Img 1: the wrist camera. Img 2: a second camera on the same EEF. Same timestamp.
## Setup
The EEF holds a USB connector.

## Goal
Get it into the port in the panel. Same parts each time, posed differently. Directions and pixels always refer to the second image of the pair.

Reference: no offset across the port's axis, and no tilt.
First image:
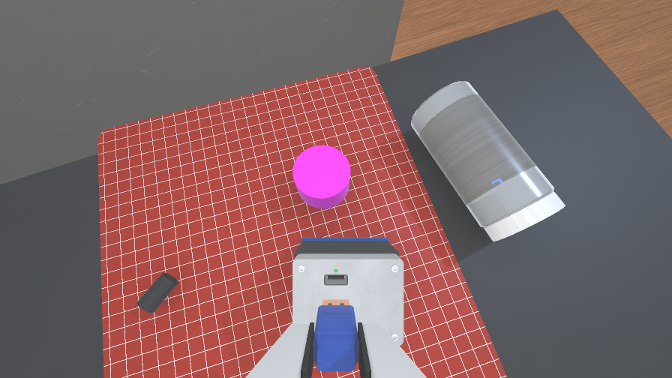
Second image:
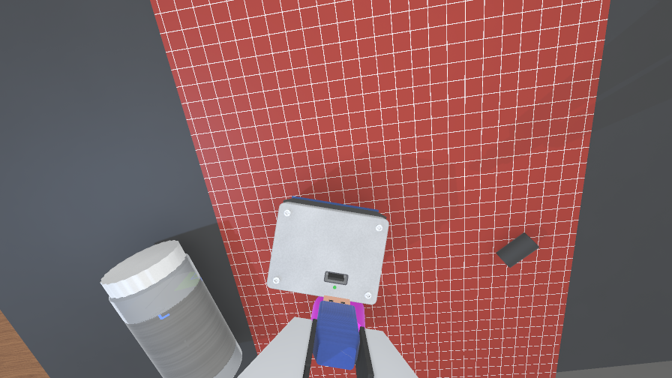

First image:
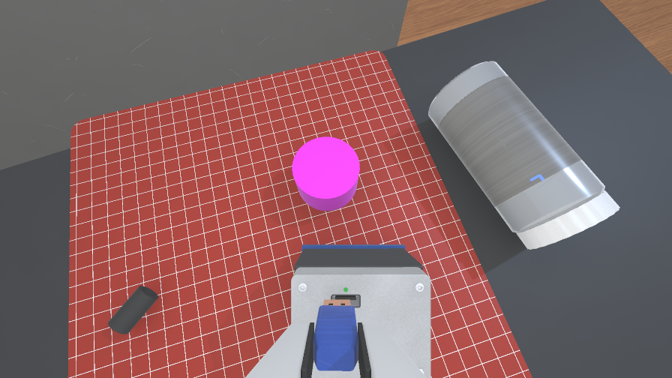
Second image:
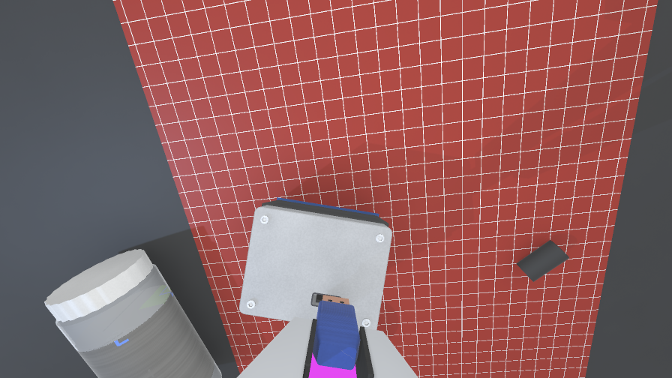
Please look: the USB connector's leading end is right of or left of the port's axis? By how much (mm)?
right, 4.1 mm
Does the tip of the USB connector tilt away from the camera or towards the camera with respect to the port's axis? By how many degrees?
0°
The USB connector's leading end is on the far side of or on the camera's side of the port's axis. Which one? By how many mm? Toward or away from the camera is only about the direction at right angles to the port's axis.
camera's side, 0.5 mm
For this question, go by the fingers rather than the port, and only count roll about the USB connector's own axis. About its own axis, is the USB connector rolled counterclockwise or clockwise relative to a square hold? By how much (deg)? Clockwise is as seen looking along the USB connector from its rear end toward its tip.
0°
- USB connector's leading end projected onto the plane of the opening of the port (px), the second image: [335, 300]

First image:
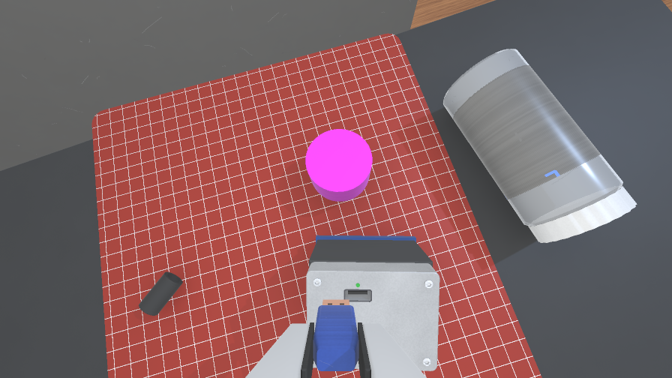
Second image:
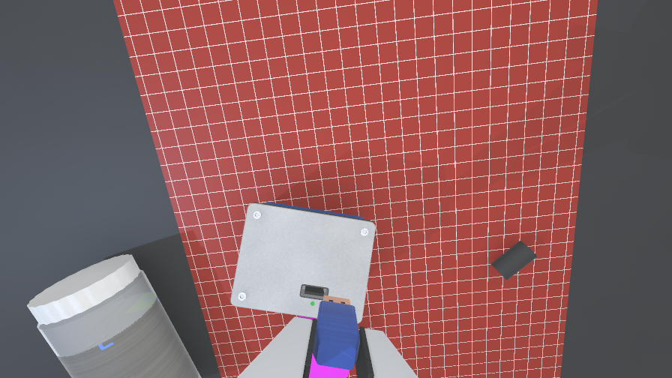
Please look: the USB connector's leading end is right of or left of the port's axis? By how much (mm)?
right, 10.0 mm
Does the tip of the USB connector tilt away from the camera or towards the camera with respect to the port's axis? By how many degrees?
towards, 4°
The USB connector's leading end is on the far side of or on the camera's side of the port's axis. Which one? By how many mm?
far side, 2.5 mm
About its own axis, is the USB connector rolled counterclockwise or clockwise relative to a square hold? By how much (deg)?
0°
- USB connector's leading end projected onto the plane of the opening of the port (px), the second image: [335, 295]

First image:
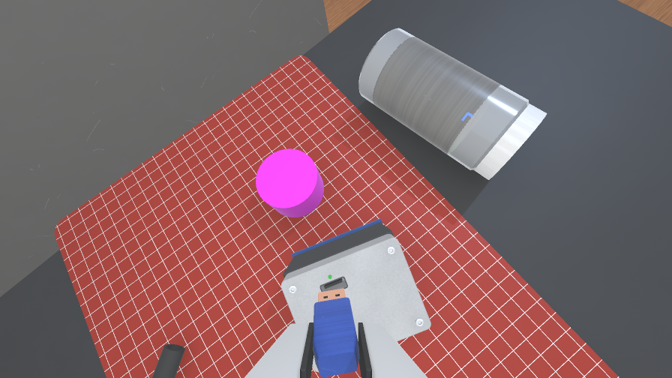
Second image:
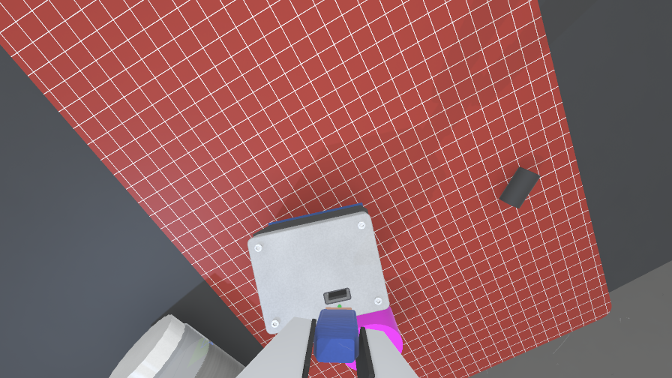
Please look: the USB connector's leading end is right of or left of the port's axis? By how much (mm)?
right, 0.5 mm
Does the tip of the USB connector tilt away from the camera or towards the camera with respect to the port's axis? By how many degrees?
away, 8°
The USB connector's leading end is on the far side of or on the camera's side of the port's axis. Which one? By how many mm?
far side, 1.7 mm
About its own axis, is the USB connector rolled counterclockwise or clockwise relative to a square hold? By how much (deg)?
counterclockwise, 9°
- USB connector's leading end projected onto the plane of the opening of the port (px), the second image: [338, 299]

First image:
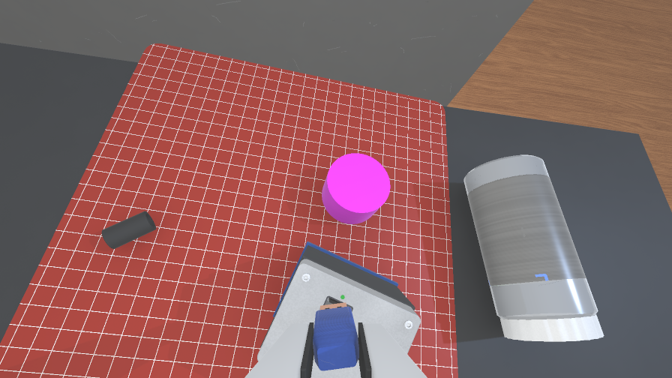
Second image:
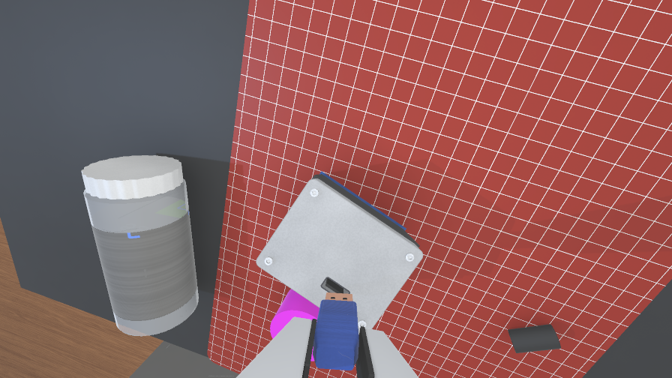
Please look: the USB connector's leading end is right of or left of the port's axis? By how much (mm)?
right, 2.1 mm
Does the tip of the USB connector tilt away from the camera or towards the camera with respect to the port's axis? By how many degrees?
0°
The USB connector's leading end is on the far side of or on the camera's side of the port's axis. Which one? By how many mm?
far side, 1.4 mm
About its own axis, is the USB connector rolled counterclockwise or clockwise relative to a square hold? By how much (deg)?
counterclockwise, 7°
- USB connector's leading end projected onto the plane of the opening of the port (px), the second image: [339, 292]

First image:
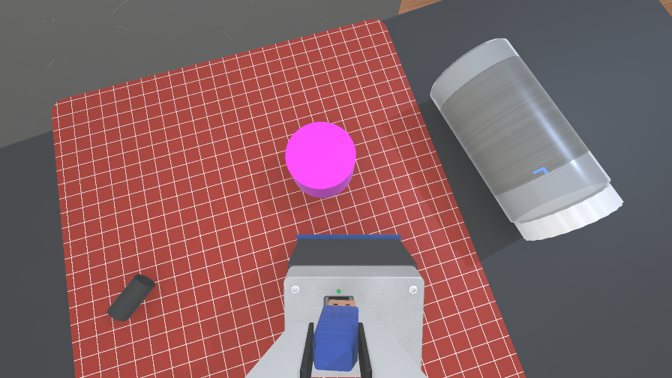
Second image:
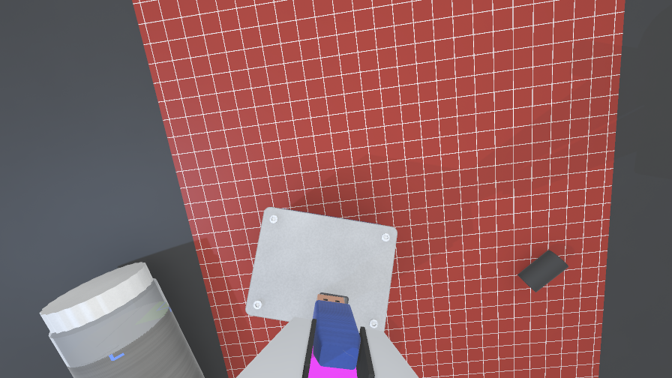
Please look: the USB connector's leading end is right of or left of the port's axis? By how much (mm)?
left, 1.6 mm
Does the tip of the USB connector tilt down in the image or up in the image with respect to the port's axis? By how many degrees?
up, 8°
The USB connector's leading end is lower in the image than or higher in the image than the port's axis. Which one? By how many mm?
higher, 0.8 mm
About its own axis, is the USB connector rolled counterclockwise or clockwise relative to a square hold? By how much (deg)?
0°
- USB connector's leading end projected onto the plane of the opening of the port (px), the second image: [329, 299]
